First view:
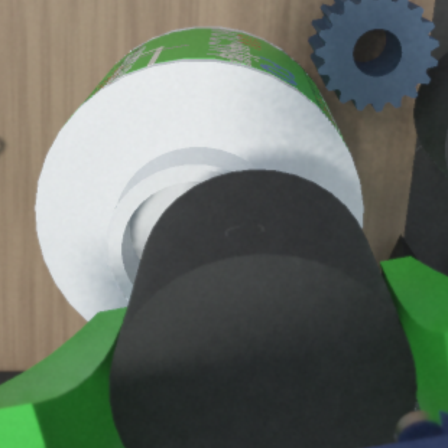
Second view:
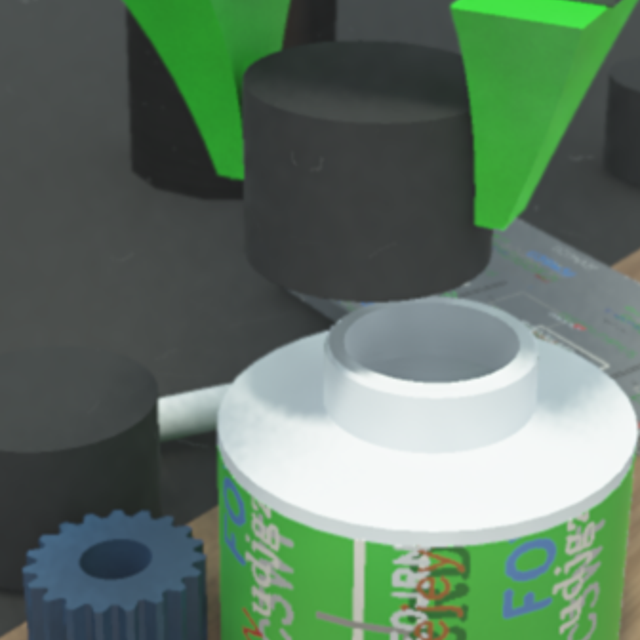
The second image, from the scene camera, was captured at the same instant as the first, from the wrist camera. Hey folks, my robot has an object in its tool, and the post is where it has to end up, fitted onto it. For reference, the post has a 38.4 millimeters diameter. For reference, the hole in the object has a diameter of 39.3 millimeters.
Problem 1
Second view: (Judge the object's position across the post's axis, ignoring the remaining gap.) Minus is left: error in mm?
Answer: -11.7 mm
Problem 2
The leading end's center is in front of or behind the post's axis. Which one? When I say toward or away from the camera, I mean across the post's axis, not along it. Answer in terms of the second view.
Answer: Behind
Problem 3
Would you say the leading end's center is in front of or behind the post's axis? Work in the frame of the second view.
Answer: Behind
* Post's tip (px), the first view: (196, 251)
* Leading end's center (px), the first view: (256, 277)
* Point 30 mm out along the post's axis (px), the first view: (186, 337)
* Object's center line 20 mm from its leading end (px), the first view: (260, 343)
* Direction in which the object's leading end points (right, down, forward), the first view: [-0.01, -0.24, 0.97]
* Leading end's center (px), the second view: (369, 249)
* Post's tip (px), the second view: (432, 341)
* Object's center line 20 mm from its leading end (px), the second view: (371, 144)
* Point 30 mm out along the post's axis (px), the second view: (438, 186)
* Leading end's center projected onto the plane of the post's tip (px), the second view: (367, 328)
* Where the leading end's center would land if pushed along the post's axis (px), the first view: (254, 238)
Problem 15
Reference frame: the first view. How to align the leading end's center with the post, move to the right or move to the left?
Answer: Left
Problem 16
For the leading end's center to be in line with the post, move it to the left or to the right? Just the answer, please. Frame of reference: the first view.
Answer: Left
